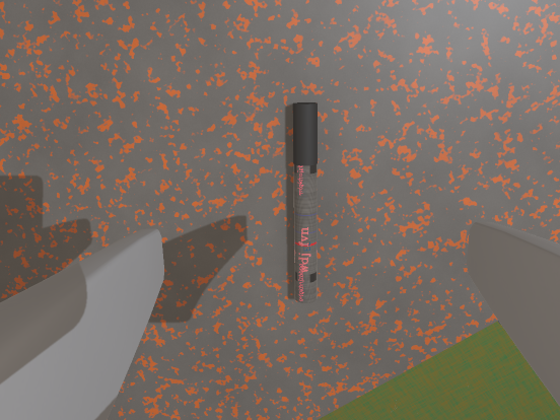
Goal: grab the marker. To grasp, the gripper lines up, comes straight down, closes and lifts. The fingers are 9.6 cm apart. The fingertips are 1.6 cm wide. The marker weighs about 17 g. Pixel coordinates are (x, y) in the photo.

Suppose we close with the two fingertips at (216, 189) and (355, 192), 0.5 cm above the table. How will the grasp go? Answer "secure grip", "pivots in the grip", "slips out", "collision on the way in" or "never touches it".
secure grip
